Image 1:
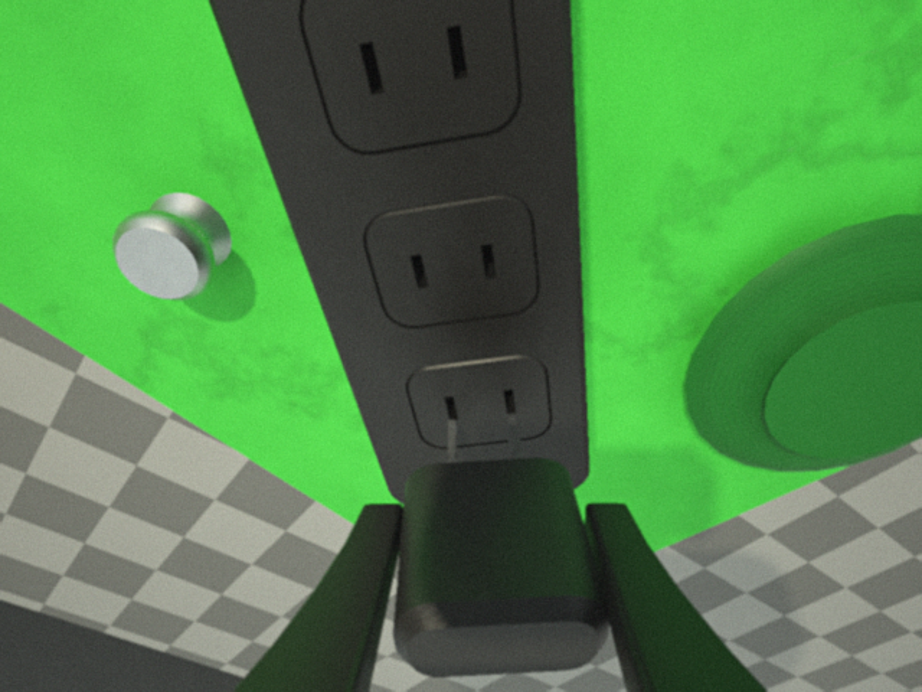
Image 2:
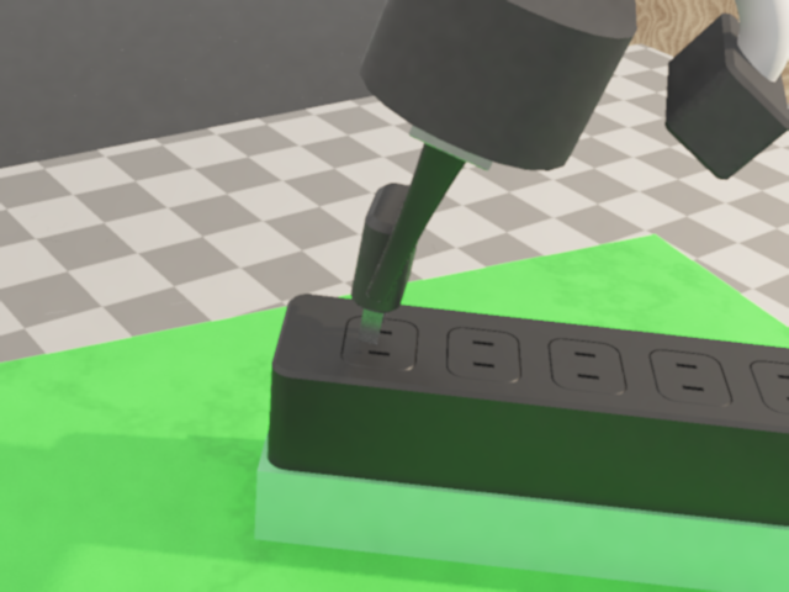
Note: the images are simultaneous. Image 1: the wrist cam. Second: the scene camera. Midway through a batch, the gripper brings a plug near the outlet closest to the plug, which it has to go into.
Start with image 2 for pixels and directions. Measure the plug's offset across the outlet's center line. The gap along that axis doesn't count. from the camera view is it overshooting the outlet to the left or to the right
to the left
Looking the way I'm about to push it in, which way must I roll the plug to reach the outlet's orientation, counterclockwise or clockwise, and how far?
Counterclockwise, 7°.
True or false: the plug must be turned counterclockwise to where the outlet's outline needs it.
True
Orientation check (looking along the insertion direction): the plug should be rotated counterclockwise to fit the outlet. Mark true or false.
True
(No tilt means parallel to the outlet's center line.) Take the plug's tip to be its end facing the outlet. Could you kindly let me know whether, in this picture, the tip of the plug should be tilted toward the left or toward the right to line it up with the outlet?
The tip should be tilted toward the right.
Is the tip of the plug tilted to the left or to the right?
The tip is tilted to the left.
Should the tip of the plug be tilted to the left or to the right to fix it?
The tip should be tilted to the right.
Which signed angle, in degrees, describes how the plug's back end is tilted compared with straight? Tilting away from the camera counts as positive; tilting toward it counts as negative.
-3°
